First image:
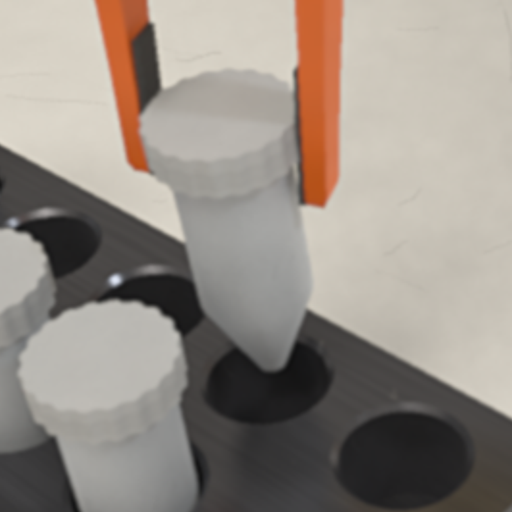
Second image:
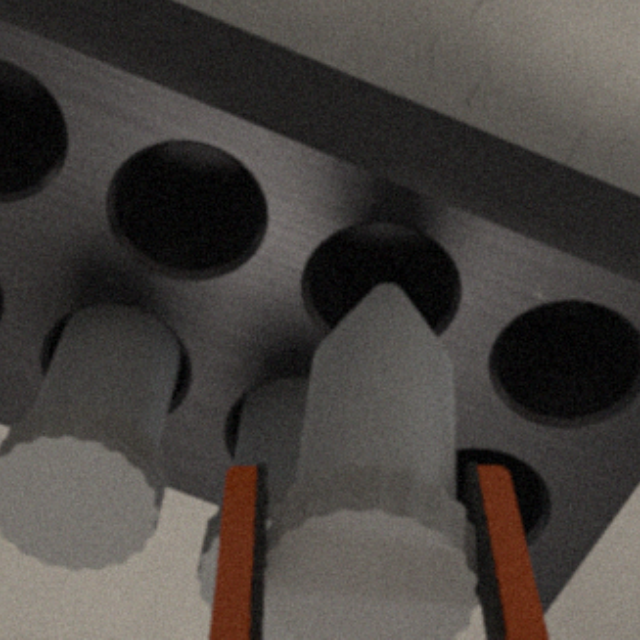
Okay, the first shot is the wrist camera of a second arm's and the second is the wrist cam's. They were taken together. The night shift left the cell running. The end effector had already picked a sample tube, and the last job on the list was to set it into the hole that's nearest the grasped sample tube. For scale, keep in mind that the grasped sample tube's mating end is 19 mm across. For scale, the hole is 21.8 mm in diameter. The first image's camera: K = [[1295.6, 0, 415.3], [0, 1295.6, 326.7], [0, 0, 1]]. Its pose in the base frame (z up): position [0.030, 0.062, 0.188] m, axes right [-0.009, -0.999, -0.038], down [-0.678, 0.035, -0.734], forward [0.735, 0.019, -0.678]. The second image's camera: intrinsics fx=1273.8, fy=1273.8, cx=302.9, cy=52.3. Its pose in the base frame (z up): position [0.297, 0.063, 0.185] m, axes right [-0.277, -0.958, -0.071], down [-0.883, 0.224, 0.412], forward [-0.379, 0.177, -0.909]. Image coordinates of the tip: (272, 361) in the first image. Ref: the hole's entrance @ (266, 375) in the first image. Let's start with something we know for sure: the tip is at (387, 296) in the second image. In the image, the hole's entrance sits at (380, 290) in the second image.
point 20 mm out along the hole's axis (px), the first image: (252, 289)
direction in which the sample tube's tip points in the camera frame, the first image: [0.07, 0.72, 0.69]
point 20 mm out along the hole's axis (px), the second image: (378, 377)
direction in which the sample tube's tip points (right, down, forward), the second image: [0.10, -0.44, 0.89]
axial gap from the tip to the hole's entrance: 2.9 mm
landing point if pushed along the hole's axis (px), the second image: (387, 285)
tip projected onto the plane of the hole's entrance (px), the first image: (274, 372)
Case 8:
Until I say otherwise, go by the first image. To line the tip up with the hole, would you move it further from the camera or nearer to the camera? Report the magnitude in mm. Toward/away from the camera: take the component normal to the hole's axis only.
nearer, 0.4 mm
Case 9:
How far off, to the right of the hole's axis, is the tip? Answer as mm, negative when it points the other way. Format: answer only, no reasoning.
1.3
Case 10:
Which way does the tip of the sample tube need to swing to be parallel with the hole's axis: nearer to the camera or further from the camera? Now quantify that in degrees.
nearer, 1 deg
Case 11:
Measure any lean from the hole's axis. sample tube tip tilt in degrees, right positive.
2
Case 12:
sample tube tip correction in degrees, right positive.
-2
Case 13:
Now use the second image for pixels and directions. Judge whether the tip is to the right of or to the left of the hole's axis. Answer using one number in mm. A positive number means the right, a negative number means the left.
1.0
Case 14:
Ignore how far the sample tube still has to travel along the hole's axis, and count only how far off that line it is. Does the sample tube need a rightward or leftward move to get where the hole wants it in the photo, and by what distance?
Leftward, 1.0 mm
